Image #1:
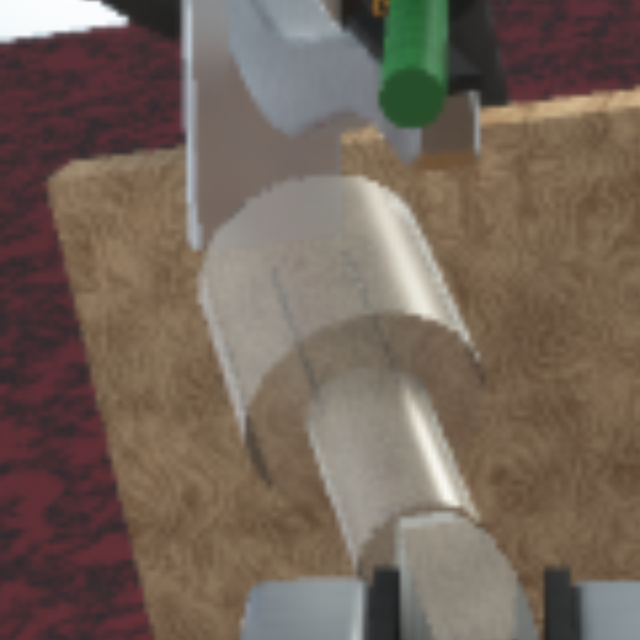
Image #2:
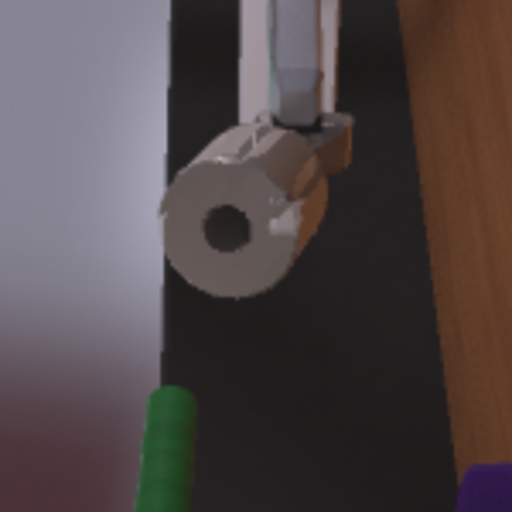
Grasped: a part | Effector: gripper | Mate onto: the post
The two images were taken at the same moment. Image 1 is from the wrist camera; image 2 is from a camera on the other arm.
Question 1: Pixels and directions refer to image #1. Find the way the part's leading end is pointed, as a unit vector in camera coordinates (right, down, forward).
[-0.28, -0.45, 0.85]

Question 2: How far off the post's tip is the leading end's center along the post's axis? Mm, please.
22.2 mm

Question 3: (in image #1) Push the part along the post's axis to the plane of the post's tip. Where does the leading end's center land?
(329, 155)

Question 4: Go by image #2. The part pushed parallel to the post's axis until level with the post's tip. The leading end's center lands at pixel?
(219, 356)

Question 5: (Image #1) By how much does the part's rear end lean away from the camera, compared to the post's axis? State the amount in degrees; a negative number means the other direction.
11.1

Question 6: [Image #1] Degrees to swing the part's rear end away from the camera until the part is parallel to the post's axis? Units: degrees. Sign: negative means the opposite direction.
-11.1

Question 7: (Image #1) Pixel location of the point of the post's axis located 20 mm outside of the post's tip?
(404, 193)

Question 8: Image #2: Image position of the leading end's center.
(227, 229)

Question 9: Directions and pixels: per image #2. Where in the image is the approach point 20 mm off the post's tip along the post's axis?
(183, 287)

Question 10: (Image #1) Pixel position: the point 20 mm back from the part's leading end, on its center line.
(380, 449)

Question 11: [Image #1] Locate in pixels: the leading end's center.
(311, 268)

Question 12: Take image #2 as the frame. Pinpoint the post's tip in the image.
(172, 405)

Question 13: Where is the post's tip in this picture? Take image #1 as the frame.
(411, 98)

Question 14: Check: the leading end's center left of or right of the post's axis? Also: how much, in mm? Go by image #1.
5.9 mm left

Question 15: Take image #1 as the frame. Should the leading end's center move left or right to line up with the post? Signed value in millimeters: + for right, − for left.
5.9

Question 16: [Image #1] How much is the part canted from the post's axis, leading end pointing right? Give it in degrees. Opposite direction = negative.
-17.5

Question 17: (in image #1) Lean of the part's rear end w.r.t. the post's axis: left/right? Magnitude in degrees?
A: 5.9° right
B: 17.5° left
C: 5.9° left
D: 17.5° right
D

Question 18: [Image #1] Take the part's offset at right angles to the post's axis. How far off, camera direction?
5.5 mm too far from the camera.

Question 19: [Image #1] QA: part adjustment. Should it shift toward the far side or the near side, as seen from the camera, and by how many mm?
Near side, 5.5 mm

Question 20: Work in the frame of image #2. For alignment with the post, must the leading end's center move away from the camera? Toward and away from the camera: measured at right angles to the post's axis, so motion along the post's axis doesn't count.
Yes

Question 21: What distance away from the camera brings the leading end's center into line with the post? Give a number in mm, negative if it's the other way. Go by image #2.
6.8
